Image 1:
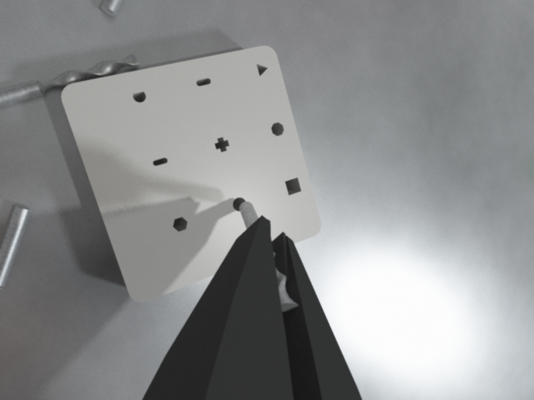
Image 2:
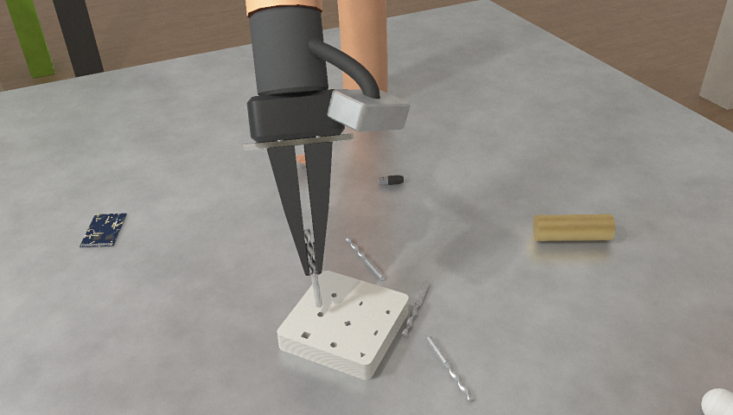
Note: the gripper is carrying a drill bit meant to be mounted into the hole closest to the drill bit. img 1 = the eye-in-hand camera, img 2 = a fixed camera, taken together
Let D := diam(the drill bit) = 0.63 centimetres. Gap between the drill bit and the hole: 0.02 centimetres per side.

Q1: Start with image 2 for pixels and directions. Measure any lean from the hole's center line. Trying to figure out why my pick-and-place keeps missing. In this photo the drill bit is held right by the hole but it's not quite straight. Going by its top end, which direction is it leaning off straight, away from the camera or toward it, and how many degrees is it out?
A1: Away from the camera, 19.0°

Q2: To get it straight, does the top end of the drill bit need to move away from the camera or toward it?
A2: Toward

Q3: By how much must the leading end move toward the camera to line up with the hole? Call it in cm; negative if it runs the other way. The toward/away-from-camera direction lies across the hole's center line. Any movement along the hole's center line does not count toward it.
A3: +0.08

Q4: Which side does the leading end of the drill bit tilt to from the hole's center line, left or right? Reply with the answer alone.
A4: right

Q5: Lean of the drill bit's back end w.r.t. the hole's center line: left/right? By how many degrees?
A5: left, 4.1°

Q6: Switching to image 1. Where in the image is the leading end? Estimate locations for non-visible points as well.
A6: (246, 207)

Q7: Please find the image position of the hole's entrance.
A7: (239, 204)

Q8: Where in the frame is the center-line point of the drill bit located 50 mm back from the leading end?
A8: (267, 259)

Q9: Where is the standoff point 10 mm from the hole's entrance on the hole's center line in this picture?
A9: (246, 205)

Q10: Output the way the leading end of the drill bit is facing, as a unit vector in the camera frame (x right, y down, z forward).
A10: [-0.19, -0.33, 0.92]

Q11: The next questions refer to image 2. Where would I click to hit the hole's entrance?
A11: (320, 314)

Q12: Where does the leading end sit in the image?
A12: (319, 306)

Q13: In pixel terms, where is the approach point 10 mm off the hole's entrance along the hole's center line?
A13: (320, 306)

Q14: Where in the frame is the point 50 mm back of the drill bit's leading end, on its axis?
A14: (311, 257)

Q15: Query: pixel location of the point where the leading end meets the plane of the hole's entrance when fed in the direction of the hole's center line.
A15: (320, 313)

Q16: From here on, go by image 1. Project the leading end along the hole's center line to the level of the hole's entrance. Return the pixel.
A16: (239, 206)
